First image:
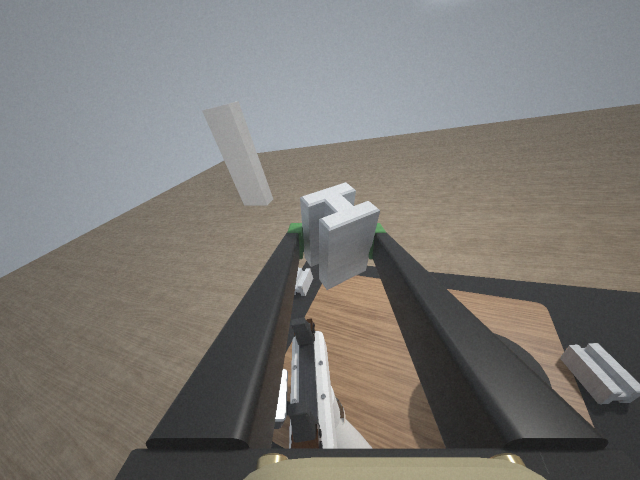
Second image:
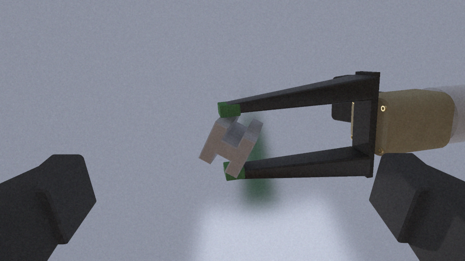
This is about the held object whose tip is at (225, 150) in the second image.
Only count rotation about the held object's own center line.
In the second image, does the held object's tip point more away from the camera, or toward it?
Toward

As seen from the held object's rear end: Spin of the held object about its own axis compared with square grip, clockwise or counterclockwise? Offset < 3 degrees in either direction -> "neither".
Counterclockwise

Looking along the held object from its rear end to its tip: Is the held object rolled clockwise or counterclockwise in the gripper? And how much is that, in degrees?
Counterclockwise, 30 degrees
